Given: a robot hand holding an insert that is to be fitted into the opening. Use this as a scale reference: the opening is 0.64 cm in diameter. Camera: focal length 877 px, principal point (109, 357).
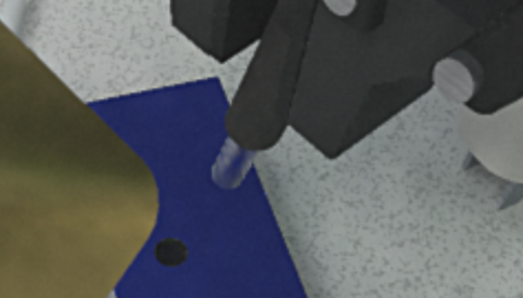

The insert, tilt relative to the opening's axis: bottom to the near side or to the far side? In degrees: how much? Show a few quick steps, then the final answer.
Bottom at (227, 174)
30 mm back along its center line: (280, 75)
If it were straight, that would be at (249, 43)
The difference has a component of 24.4 px to the near side
At about 5.26 px/mm, that's 24.4 / 5.26 = 4.6 mm
Its rear end leans asin(4.6 / 30) = 9° that way, so its bottom points to the far side
Final answer: 9° to the far side
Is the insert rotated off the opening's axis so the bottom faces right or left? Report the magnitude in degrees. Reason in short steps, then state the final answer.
Bottom at (227, 174)
30 mm back along its center line: (280, 75)
If it were straight, that would be at (249, 43)
The difference has a component of 34.2 px right
At about 7.1 px/mm, that's 34.2 / 7.1 = 4.8 mm
Its rear end leans asin(4.8 / 30) = 9° that way, so its bottom points left
Final answer: 9° left
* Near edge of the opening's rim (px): (169, 265)
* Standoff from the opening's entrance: 25.1 mm
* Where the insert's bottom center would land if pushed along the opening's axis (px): (213, 253)
